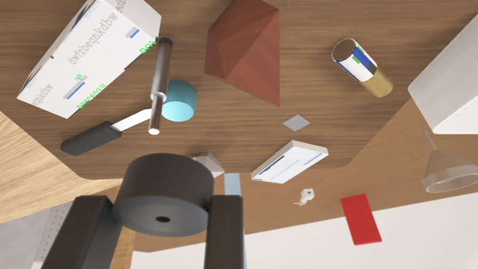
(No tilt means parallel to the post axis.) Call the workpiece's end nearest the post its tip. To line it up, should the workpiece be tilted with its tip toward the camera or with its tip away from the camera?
Tilt it 7.7° with its tip toward the camera.

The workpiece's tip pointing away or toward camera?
away

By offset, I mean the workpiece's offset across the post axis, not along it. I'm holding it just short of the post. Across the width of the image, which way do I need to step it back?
To the left.

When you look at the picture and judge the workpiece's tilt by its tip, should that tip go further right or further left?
The tip should go further left.
